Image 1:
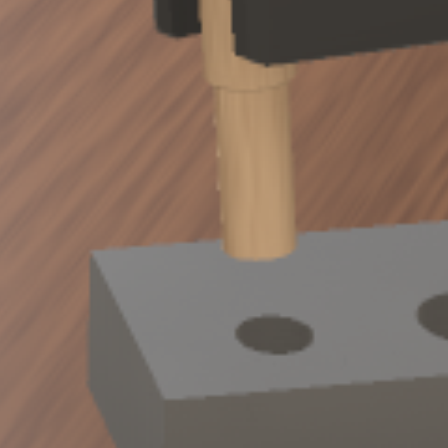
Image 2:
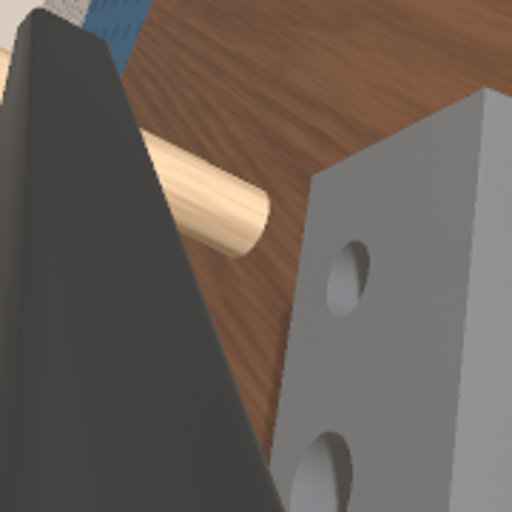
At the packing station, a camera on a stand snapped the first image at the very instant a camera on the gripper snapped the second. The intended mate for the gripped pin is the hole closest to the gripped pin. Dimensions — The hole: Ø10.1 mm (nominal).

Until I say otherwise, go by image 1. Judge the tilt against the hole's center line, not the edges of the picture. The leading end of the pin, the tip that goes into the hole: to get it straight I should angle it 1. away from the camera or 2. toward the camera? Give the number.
1

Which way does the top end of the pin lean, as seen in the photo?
Left

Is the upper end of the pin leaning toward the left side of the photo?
Yes

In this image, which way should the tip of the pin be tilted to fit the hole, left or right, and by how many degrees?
Left, 5.5 degrees

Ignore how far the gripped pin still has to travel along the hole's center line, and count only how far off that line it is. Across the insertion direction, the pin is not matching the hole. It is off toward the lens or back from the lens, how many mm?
Toward the lens, 2.8 mm.

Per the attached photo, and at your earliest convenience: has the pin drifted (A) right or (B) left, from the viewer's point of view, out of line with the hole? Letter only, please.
B

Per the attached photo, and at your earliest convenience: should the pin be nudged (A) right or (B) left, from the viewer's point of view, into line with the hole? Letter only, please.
A

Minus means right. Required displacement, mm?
-2.5 mm
